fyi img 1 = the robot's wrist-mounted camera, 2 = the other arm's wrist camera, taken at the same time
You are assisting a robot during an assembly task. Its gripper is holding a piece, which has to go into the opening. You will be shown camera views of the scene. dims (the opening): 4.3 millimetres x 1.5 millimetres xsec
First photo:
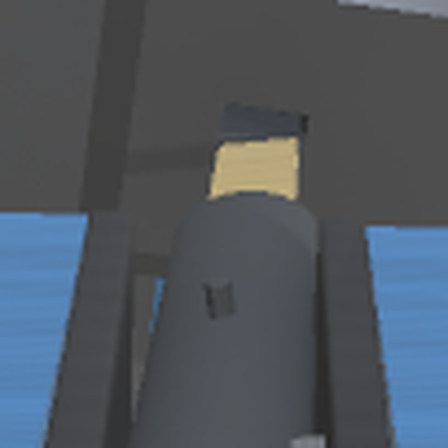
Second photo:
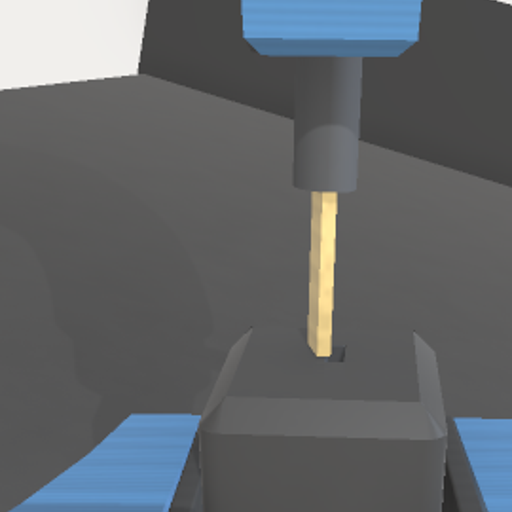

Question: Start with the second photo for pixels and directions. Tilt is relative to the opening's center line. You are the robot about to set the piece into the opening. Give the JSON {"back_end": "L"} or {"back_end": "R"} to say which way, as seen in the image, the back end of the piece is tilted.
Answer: {"back_end": "R"}

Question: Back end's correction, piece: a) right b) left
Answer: b

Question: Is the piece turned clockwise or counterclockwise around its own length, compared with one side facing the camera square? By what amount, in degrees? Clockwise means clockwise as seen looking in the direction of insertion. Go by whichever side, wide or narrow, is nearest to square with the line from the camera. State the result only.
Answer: counterclockwise, 12.5 deg

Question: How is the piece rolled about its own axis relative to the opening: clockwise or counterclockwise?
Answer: counterclockwise

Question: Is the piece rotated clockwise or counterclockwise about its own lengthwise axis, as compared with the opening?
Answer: counterclockwise

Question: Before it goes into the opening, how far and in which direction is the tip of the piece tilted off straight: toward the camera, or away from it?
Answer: 2.5° toward the camera

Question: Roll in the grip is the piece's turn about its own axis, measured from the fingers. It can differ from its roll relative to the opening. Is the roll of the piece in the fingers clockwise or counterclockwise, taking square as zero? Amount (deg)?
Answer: counterclockwise, 9.0 deg
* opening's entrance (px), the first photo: (263, 124)
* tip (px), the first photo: (258, 152)
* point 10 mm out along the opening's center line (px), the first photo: (263, 194)
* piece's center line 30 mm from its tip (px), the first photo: (227, 391)
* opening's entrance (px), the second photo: (335, 353)
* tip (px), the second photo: (318, 350)
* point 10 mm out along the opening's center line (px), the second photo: (336, 235)
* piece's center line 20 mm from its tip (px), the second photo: (327, 99)
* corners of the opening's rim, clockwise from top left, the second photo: (327, 345), (344, 345), (343, 362), (325, 361)
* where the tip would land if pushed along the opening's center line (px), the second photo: (318, 352)
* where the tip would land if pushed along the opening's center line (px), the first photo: (258, 150)

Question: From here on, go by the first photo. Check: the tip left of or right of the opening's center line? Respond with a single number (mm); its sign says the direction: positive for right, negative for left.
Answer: -0.2

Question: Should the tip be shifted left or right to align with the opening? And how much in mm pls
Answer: right, 0.2 mm
